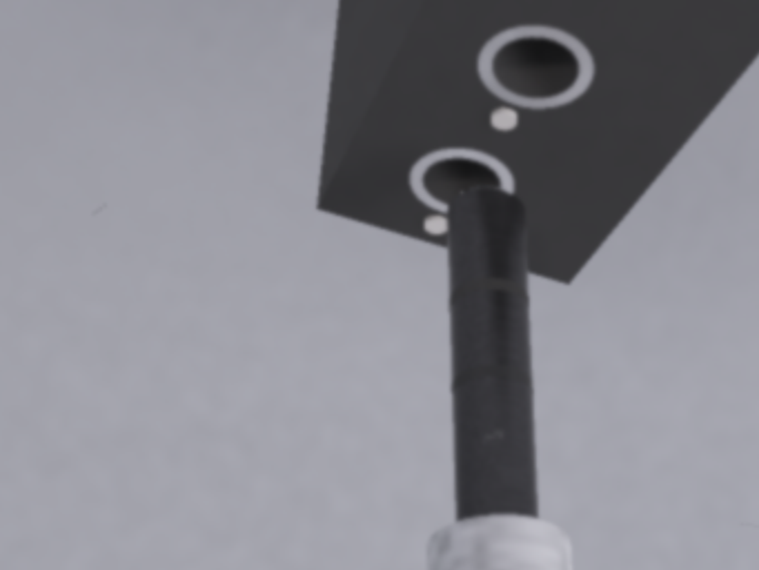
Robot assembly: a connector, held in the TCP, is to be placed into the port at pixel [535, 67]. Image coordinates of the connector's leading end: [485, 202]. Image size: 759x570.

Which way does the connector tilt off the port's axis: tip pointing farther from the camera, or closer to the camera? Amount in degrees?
Closer, 1°
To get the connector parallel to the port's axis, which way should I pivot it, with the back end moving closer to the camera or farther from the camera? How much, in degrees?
Closer, 1°
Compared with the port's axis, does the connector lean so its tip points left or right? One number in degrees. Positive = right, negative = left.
-5
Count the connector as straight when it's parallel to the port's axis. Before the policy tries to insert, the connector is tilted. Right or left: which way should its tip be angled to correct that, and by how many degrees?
Right, 5 degrees
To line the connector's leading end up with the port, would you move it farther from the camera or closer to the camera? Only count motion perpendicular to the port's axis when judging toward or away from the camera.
Closer
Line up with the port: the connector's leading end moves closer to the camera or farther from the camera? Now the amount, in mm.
Closer, 9.7 mm
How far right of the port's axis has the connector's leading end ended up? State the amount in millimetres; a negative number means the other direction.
-3.2
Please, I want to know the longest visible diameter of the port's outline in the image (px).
89 px
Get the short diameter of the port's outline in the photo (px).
62 px
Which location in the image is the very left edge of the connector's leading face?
[458, 202]
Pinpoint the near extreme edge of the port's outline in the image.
[538, 35]
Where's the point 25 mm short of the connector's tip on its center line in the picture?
[495, 485]
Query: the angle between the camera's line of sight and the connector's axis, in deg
55°
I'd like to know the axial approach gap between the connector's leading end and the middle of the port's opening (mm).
5.2 mm
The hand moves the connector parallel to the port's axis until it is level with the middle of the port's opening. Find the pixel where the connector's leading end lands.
[489, 148]
